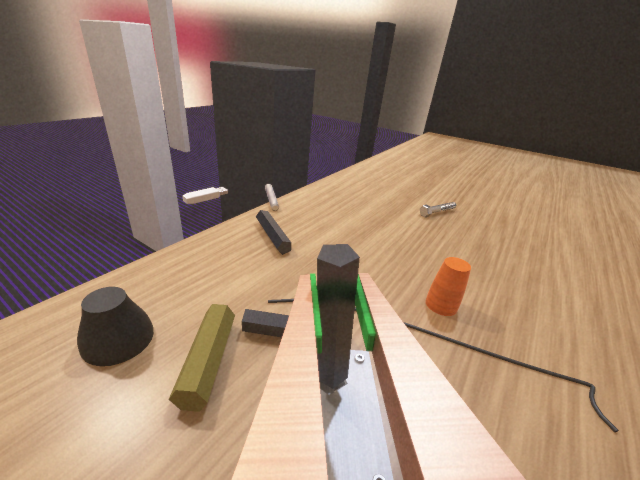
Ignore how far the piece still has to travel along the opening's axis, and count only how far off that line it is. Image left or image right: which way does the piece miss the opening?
Image right
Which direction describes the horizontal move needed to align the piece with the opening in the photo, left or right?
Left
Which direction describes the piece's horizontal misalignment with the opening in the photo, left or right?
Right
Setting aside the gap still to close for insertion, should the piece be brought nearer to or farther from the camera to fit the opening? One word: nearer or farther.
farther
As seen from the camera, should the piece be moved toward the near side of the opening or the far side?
far
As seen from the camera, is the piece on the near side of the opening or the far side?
near
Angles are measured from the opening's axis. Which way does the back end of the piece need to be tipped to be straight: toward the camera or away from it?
The back end needs to be tipped away from the camera.
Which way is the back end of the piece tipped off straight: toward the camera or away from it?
The back end is tipped toward the camera.
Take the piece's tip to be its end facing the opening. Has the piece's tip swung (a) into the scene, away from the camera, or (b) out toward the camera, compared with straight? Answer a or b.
a
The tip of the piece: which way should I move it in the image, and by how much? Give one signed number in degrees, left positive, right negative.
4°
